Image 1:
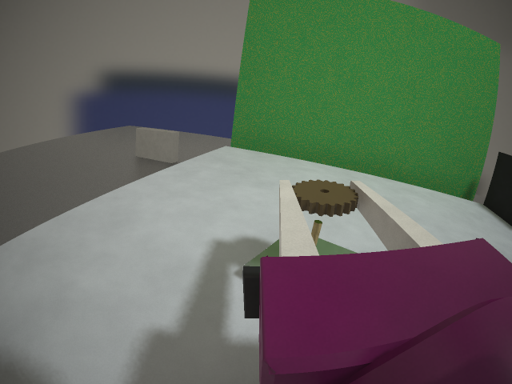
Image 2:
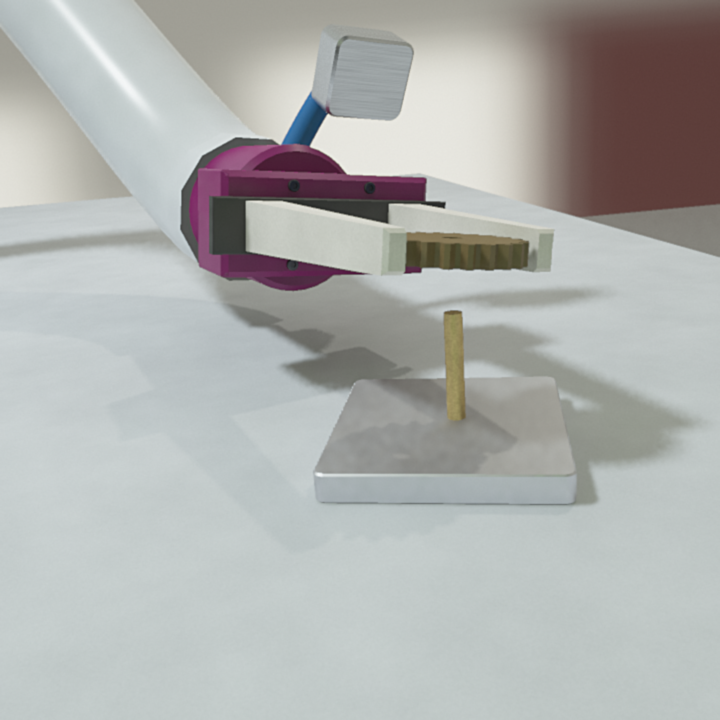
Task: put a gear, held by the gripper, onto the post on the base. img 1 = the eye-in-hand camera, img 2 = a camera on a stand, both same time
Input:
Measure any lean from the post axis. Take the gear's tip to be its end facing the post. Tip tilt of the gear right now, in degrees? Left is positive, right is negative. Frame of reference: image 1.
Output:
-6.4°
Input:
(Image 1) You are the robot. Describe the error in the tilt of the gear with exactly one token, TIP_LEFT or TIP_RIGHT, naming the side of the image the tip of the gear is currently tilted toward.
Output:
TIP_RIGHT
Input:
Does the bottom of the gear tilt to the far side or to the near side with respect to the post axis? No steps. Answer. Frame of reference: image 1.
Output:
Far side
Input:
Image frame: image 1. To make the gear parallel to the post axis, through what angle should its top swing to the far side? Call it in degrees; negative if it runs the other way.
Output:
3.9
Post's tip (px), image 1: (318, 221)
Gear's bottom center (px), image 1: (323, 201)
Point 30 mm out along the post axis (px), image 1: (327, 182)
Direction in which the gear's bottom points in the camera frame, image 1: [0.00, 0.93, 0.37]
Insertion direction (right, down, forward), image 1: [-0.13, 0.93, 0.35]
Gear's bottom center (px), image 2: (450, 261)
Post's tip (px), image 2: (452, 312)
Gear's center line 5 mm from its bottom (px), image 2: (451, 246)
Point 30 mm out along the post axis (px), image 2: (449, 218)
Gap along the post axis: 16.4 mm
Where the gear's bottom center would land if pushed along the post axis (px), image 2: (452, 312)
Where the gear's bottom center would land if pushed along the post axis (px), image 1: (318, 221)
